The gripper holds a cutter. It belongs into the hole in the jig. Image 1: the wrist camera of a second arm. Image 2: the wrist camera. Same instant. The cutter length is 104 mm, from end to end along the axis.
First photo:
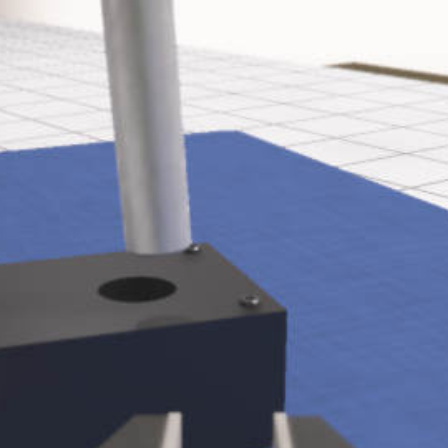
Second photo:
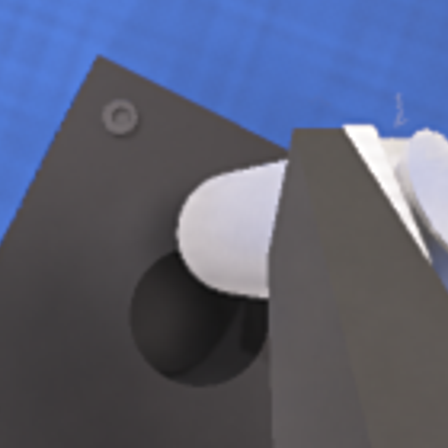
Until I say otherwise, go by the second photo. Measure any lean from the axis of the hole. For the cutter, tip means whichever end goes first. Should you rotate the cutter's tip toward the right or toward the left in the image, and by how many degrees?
Toward the right, 2°
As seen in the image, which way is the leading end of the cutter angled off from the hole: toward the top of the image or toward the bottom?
top
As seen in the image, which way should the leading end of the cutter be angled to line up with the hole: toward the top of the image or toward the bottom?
bottom
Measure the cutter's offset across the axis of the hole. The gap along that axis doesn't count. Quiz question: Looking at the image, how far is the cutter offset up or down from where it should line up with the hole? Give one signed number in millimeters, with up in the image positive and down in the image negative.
+8.9 mm
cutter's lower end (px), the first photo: [159, 250]
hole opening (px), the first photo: [137, 289]
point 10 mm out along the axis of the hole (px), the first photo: [134, 240]
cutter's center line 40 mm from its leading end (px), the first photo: [138, 22]
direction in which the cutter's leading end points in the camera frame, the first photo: [0.05, 0.89, 0.46]
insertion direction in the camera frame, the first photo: [0.00, 0.88, 0.47]
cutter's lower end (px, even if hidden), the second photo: [234, 232]
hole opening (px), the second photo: [199, 316]
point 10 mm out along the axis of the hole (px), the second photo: [217, 317]
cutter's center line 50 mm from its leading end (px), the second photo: [420, 227]
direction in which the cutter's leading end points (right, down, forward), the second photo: [-0.04, 0.01, 1.00]
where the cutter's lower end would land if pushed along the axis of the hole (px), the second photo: [215, 237]
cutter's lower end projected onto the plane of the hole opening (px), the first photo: [160, 301]
